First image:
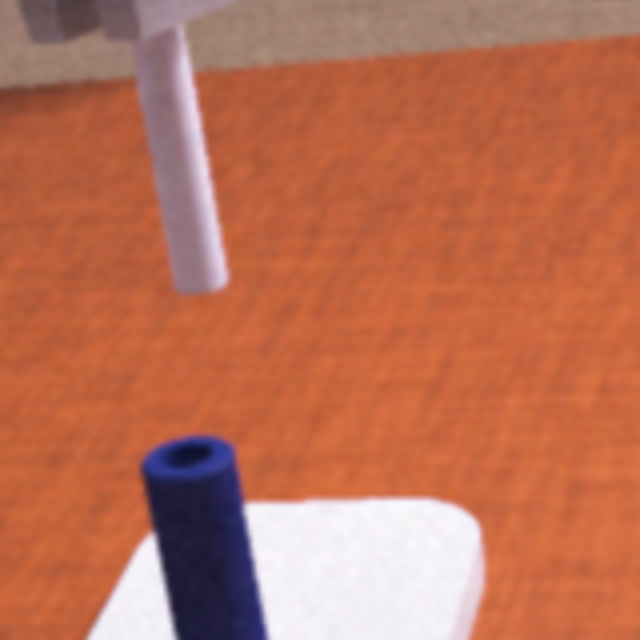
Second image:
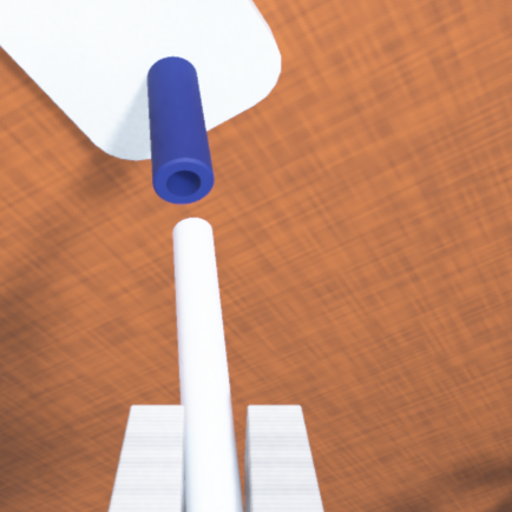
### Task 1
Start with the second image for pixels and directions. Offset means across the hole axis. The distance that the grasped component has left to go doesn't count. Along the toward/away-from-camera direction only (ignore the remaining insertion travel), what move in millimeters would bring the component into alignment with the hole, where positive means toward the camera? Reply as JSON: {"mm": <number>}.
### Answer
{"mm": -5.5}
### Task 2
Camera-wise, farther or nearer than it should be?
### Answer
Nearer
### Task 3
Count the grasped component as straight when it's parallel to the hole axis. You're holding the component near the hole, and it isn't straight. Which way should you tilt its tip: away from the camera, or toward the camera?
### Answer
toward
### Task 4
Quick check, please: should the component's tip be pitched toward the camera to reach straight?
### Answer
Yes
